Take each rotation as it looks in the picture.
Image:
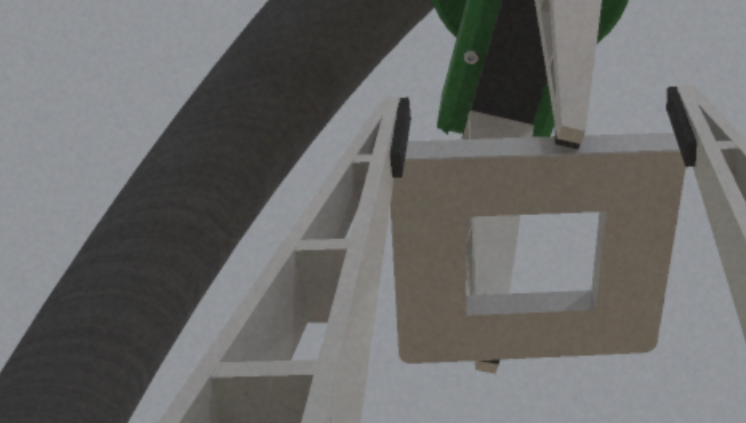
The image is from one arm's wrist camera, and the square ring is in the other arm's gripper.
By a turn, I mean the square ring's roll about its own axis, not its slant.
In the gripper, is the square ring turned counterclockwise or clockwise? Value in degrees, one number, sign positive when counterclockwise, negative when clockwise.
13
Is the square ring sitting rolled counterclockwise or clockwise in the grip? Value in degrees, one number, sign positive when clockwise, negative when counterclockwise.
-13
